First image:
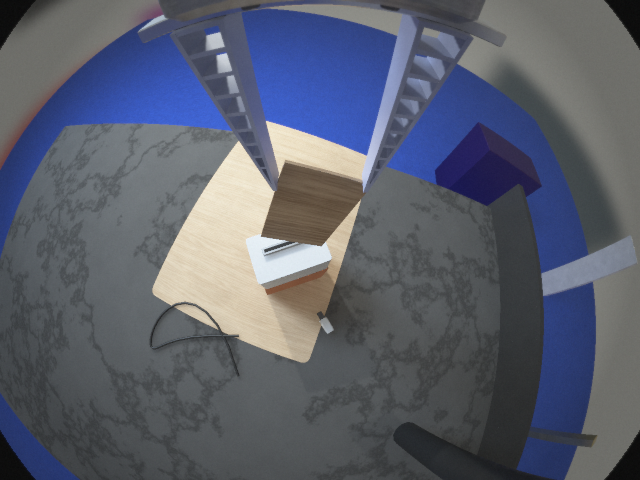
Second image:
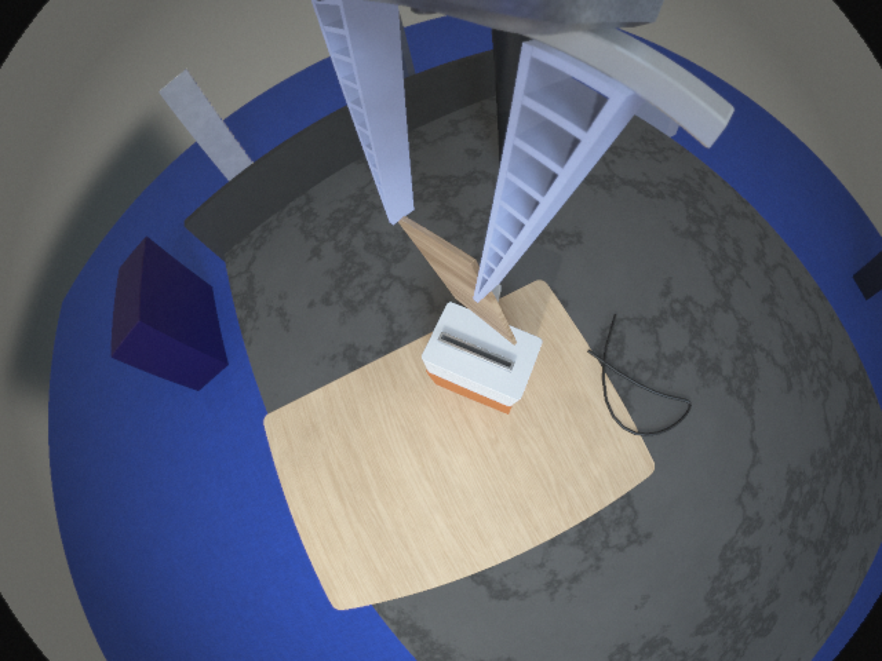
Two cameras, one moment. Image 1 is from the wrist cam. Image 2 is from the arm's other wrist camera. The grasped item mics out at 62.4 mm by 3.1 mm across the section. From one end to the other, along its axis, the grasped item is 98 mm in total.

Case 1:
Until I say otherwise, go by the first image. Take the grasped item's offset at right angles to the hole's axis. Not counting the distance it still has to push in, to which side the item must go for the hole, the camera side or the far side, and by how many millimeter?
To the far side, 12.3 mm.
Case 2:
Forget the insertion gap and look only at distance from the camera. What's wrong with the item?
Too close to the camera.
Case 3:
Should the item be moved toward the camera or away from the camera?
away from the camera
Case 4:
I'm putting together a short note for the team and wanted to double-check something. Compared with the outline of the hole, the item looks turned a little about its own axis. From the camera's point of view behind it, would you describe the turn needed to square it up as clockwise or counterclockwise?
Counterclockwise
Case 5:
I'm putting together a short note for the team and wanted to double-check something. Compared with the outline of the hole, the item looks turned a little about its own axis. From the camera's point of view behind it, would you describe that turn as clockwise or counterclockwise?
Clockwise
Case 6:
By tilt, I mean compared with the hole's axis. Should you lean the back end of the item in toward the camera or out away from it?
toward
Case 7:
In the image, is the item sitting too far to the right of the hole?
Yes
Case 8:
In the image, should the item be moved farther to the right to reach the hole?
No
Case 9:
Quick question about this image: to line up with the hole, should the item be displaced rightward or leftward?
It should be displaced leftward.
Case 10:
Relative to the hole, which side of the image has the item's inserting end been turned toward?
Left
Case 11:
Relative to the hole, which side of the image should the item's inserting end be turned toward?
Right
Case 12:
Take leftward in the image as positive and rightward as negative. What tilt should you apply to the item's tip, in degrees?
-18°
